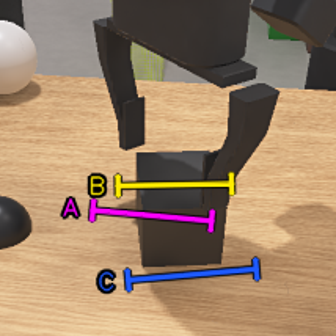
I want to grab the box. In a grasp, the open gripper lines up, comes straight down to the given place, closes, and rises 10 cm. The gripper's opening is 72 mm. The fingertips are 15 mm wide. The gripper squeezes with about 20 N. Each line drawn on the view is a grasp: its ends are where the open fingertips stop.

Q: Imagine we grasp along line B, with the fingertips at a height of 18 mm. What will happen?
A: It's held firmly, and lifts cleanly.
